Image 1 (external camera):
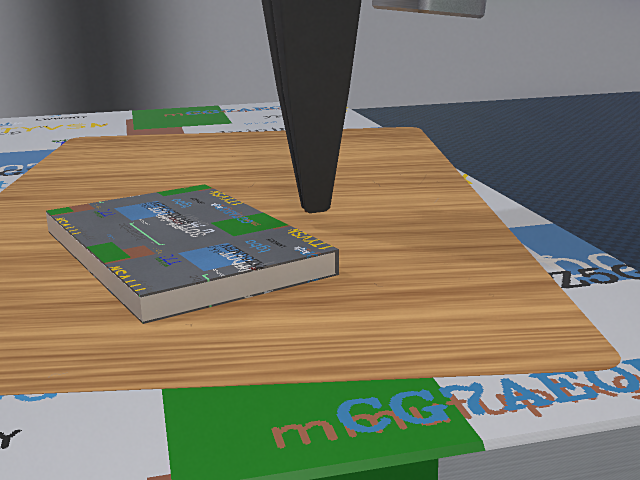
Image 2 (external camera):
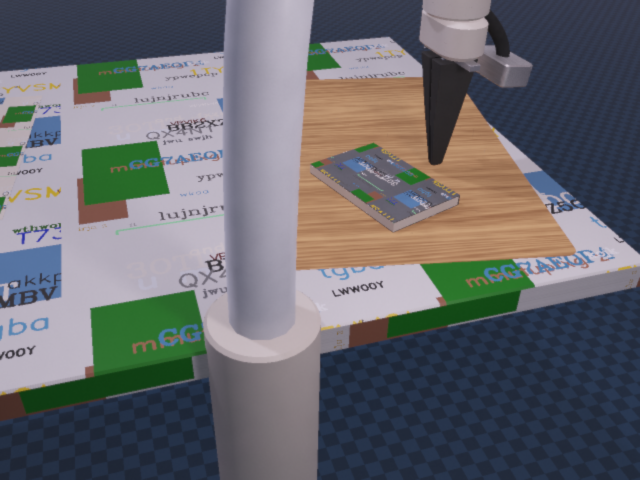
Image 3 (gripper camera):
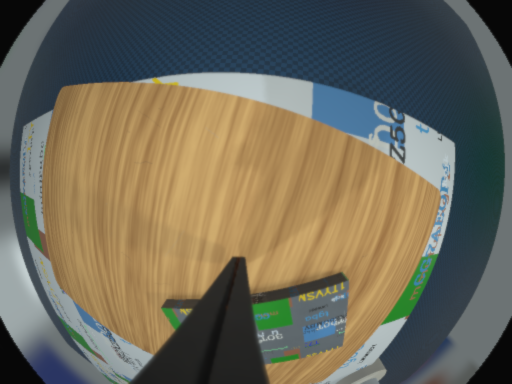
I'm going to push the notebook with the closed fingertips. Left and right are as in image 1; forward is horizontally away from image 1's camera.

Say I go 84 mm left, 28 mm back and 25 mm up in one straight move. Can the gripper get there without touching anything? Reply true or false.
true
